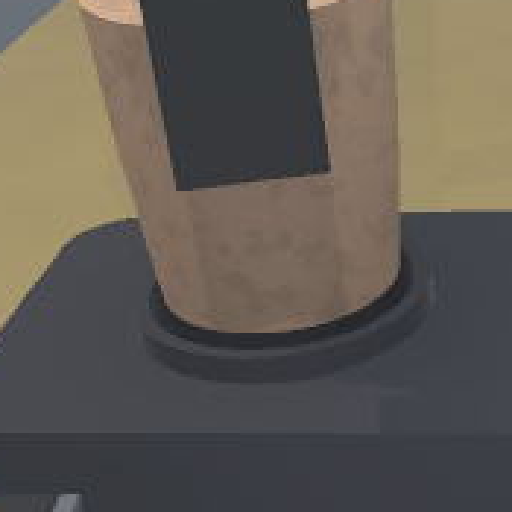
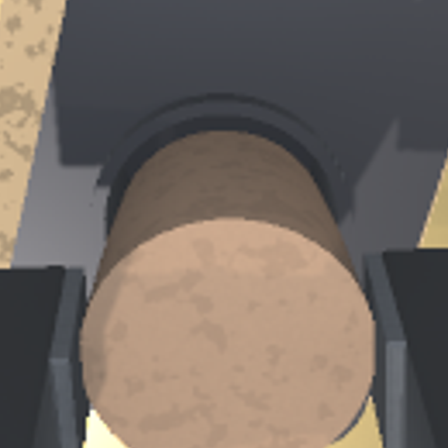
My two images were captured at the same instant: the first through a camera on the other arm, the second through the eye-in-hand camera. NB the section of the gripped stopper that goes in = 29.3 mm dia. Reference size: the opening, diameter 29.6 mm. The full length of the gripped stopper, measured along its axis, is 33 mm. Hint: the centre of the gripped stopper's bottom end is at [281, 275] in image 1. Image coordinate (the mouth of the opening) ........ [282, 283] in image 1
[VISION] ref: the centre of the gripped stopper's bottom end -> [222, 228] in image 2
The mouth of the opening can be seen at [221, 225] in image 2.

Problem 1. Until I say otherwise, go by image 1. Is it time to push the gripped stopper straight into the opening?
Yes. It's lined up and straight, so slide it straight in.
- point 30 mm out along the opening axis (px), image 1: [241, 18]
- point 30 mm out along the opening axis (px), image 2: [226, 335]
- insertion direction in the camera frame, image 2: [-0.05, -0.39, 0.92]
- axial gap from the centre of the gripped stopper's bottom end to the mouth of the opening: 1.1 mm
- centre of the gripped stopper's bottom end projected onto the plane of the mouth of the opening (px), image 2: [222, 224]
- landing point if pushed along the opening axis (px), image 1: [283, 284]
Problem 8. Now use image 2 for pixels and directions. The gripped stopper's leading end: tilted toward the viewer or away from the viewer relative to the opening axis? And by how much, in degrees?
0°
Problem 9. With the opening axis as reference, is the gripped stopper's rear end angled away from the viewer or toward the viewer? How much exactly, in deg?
0°
